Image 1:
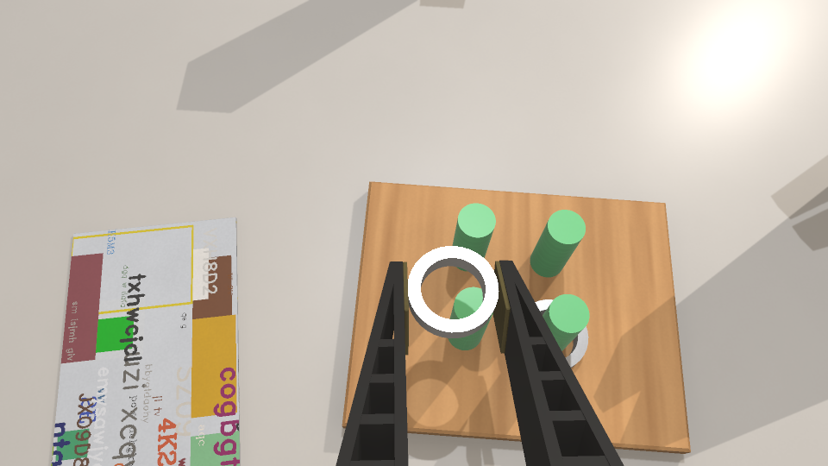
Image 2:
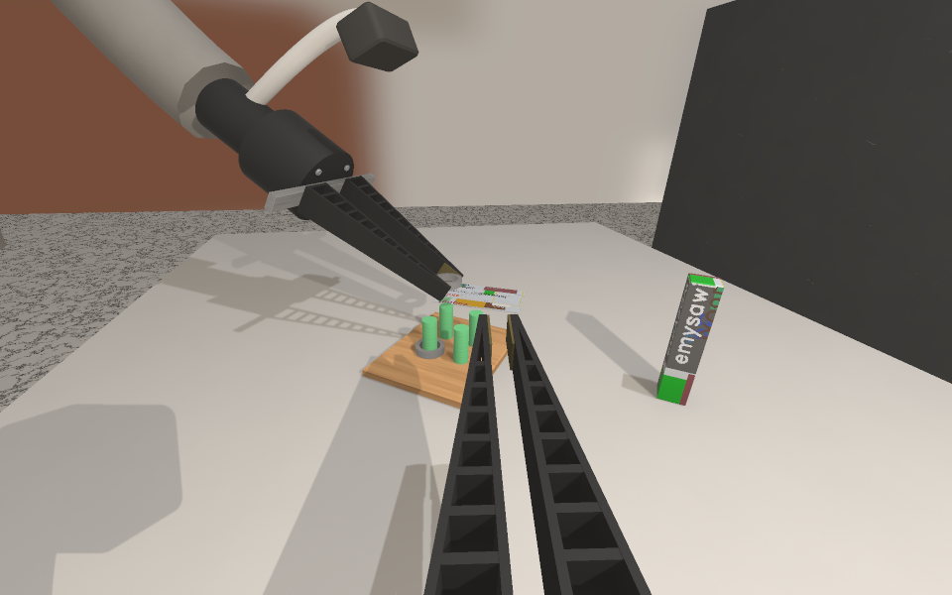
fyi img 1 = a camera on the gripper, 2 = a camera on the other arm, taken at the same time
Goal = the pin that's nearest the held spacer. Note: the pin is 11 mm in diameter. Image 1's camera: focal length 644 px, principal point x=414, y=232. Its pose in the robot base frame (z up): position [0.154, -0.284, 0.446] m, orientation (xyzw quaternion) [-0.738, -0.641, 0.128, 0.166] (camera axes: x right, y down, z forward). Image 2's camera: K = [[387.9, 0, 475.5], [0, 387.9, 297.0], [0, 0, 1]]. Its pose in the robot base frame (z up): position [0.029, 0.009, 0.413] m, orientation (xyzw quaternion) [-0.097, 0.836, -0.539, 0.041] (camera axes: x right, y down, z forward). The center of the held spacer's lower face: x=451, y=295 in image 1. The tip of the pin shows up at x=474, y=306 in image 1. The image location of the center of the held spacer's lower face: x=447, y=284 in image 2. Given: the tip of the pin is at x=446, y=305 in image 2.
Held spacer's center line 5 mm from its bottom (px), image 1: x=452, y=289
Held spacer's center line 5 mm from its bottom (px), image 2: x=447, y=278
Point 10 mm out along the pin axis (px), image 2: x=446, y=294
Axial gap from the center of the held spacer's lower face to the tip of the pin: 14.9 mm
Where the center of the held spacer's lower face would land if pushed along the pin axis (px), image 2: x=447, y=301
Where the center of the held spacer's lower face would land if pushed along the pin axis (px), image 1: x=447, y=313

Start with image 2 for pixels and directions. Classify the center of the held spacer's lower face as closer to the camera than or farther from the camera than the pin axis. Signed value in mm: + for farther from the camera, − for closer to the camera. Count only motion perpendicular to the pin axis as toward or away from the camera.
7.6

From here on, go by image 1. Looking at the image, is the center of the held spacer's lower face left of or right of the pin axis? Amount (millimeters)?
6.4 mm left

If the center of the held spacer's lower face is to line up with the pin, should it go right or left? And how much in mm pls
6.4 mm right

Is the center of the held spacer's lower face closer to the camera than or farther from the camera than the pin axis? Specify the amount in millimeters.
4.2 mm closer

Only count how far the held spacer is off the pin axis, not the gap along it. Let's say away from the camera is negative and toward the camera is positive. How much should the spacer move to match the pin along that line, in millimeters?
-4.2 mm
